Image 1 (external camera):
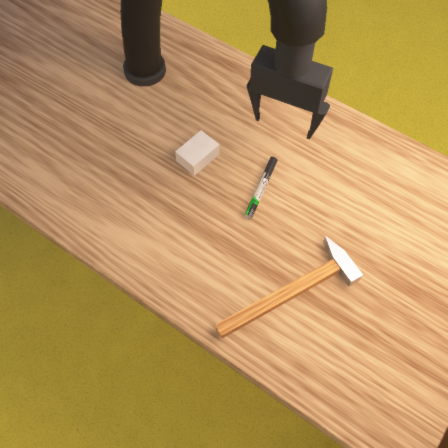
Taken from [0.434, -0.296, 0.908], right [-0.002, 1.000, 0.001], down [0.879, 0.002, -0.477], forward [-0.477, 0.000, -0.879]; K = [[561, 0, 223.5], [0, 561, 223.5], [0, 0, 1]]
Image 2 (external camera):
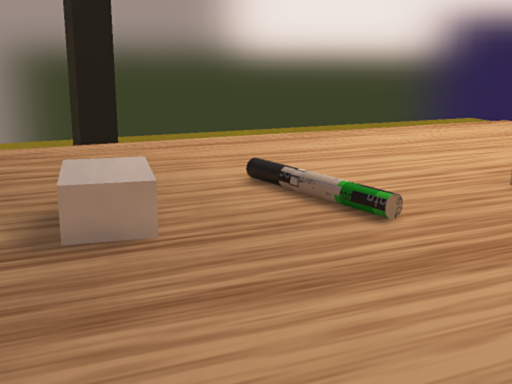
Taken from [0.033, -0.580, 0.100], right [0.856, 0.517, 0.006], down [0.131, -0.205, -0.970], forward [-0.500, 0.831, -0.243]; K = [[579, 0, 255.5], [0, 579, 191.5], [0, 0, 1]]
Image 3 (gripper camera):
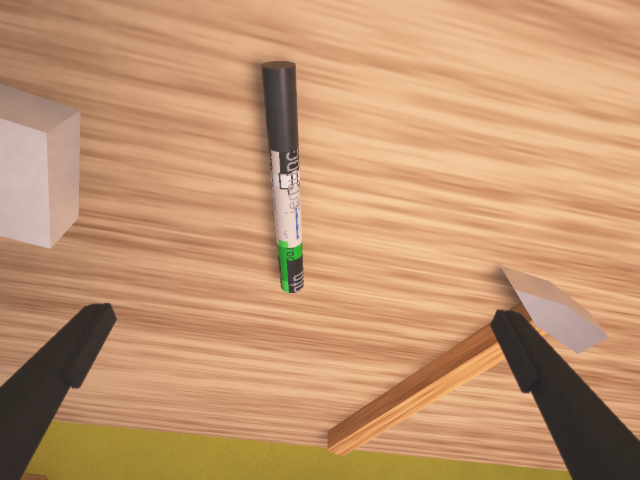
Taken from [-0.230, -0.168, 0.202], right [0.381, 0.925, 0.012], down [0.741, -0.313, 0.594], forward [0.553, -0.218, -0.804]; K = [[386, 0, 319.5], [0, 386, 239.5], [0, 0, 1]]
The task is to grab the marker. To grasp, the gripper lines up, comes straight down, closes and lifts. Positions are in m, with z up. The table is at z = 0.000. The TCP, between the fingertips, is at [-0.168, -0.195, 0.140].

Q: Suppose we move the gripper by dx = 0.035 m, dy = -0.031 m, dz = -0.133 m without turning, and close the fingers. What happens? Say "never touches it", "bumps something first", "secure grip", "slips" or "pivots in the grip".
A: secure grip

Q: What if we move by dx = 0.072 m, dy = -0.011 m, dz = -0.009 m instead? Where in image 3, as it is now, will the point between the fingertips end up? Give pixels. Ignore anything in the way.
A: [359, 430]

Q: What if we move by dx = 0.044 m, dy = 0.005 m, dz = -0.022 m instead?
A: [372, 343]

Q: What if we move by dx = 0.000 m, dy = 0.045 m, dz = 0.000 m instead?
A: [505, 254]

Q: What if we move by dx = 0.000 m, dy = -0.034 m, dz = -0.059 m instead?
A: [226, 220]

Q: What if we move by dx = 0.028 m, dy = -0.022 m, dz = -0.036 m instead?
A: [284, 305]

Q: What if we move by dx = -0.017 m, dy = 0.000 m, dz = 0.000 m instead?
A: [274, 263]

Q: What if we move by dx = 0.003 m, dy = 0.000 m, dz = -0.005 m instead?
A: [311, 304]

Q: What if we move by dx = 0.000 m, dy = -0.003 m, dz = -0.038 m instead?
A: [299, 225]
